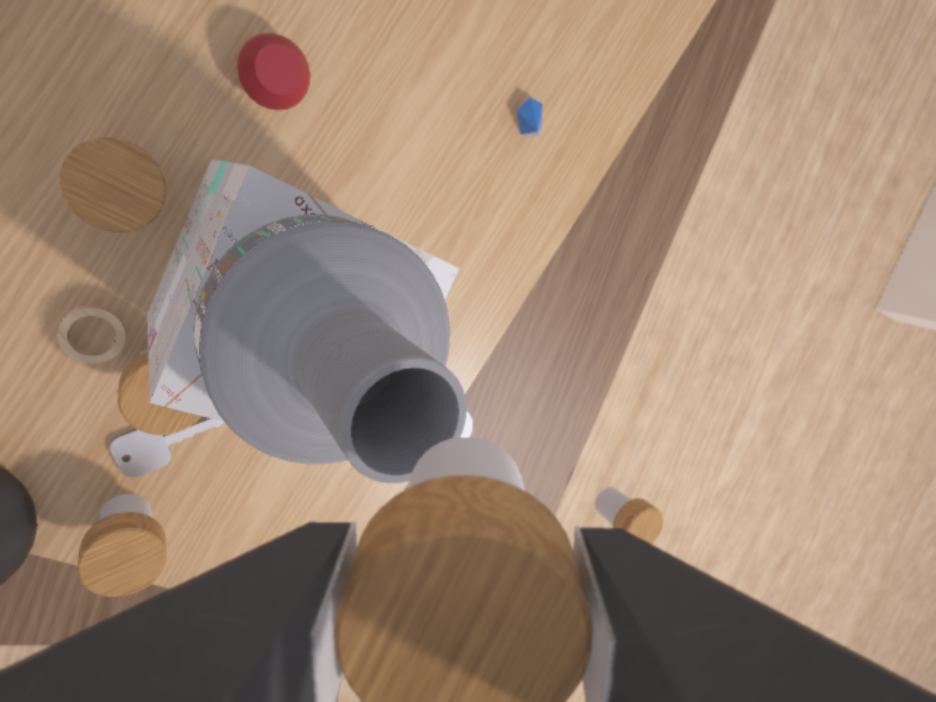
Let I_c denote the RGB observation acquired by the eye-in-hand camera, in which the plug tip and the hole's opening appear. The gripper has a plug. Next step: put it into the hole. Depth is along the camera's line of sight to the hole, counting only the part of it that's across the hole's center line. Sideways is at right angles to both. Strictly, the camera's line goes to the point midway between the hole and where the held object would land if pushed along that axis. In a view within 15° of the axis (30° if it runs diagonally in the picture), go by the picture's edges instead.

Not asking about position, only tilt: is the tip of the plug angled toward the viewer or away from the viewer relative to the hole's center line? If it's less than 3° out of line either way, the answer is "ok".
Away
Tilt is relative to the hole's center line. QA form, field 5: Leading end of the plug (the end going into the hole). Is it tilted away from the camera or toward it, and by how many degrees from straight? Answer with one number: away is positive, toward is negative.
20.2°
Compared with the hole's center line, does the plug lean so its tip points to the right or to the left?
Right
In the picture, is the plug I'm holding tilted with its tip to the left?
No
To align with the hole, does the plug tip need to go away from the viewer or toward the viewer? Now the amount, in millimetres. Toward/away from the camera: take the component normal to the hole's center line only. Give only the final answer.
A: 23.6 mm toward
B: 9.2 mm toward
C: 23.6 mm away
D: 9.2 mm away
B
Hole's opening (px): (407,422)
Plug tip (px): (466,489)
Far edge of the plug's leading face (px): (496,530)
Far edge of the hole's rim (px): (439,456)
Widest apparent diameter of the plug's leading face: 112 px
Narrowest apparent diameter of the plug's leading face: 101 px
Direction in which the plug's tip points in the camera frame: [0.01, -0.26, 0.97]
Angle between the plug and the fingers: 0.0°
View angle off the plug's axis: 27.9°
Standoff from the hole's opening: 19.3 mm
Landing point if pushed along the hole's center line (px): (428,449)
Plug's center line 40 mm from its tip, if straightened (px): (588,618)
